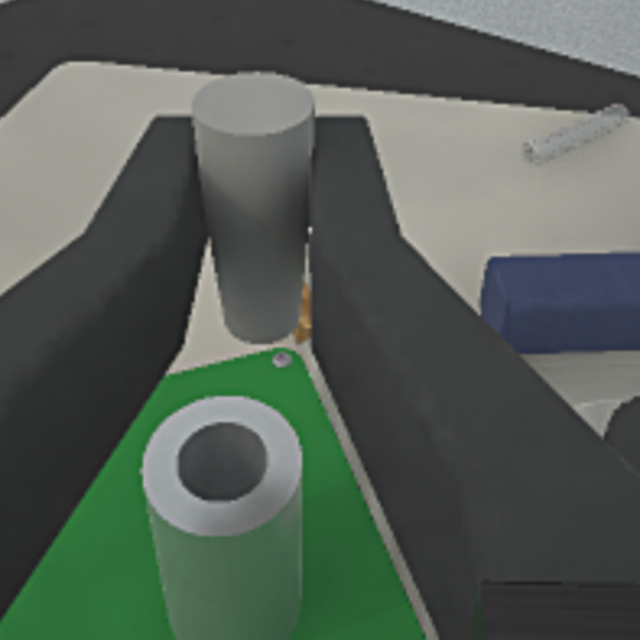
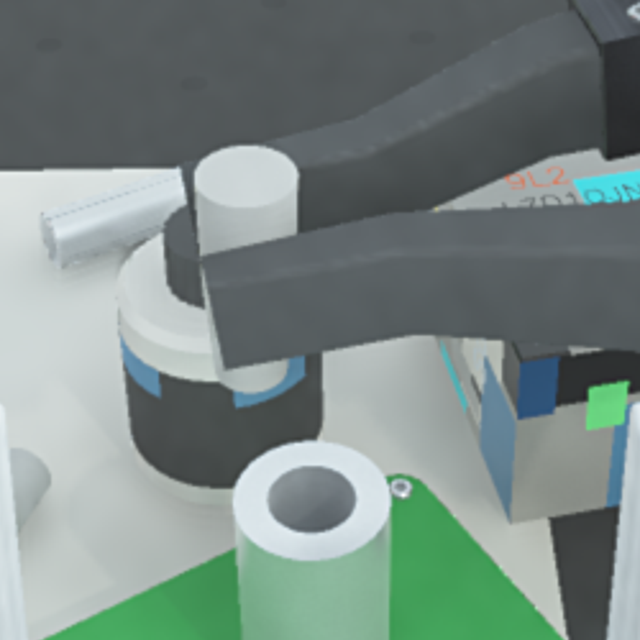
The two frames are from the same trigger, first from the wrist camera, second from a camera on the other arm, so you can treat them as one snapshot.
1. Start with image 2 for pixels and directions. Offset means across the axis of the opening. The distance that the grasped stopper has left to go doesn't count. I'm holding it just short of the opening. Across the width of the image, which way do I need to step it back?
To the right.
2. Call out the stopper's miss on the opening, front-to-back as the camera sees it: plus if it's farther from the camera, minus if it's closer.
+5.3 mm
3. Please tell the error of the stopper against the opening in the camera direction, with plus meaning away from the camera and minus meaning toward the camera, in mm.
+5.3 mm
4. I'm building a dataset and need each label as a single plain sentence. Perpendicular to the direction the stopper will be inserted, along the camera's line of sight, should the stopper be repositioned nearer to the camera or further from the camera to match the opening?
It should be repositioned nearer to the camera.
